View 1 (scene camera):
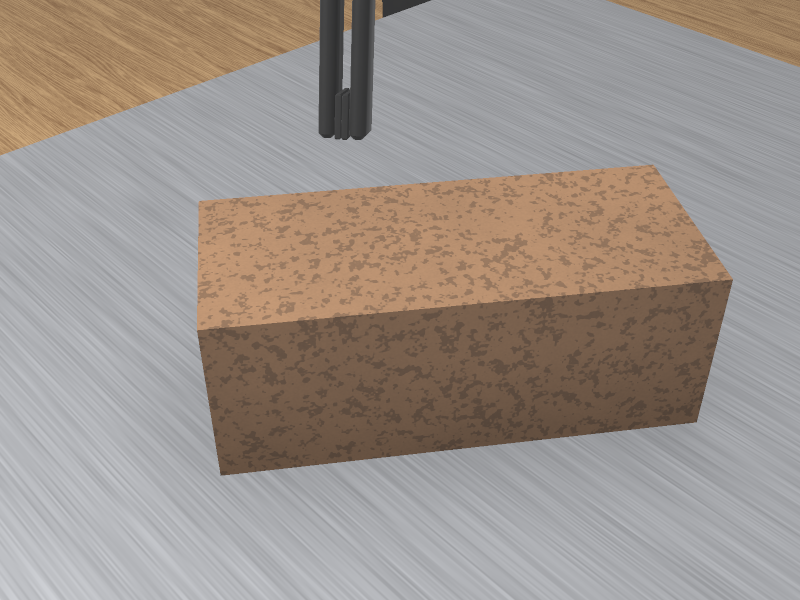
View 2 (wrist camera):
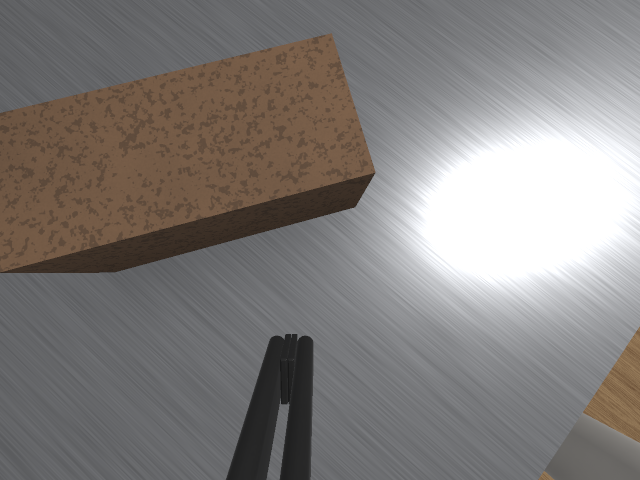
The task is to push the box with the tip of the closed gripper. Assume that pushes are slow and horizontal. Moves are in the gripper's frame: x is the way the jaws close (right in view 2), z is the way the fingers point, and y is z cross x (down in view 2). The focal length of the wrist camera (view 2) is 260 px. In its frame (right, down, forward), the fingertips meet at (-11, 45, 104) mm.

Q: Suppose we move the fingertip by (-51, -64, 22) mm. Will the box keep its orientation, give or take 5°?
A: No.

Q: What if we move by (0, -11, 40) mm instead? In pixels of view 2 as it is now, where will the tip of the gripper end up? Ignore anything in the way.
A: (298, 288)

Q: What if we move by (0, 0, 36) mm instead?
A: (298, 311)
